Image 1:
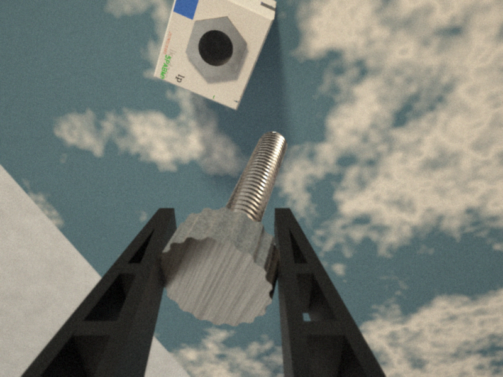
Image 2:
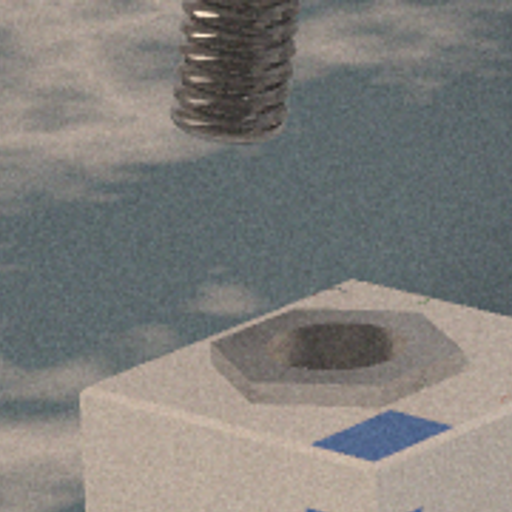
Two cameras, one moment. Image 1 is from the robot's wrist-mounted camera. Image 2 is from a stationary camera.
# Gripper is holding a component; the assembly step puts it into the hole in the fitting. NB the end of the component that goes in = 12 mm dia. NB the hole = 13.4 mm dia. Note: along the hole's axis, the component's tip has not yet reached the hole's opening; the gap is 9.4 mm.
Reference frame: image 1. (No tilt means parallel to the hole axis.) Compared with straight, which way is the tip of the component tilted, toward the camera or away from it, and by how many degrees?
Toward the camera, 2°
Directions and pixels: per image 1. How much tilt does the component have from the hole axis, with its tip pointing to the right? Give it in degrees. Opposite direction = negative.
+9
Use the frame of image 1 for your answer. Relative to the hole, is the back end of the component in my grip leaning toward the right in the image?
No
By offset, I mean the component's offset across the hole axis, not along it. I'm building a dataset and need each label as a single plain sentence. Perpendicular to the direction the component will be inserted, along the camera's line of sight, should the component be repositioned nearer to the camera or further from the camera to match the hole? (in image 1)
It should be repositioned nearer to the camera.
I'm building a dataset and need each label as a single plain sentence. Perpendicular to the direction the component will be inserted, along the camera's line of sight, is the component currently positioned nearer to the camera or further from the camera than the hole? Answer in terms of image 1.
It is positioned further from the camera.
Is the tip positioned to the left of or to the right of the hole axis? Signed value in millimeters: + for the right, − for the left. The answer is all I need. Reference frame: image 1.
+31.2
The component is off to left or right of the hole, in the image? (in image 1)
Right
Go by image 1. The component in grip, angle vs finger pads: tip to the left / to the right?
Right
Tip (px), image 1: (273, 144)
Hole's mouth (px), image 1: (215, 48)
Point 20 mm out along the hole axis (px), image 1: (207, 61)
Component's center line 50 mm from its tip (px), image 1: (243, 214)
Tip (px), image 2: (227, 125)
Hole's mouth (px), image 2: (336, 346)
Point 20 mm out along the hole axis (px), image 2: (329, 141)
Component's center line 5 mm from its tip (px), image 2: (233, 77)
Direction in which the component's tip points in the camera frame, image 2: [-0.09, 0.89, 0.45]
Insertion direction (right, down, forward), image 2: [0.06, 0.92, 0.40]
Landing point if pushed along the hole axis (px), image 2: (231, 214)
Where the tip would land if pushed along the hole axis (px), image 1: (273, 134)
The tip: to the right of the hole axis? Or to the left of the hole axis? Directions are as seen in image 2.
Left
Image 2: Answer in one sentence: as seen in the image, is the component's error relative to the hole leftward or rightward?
Its error is leftward.
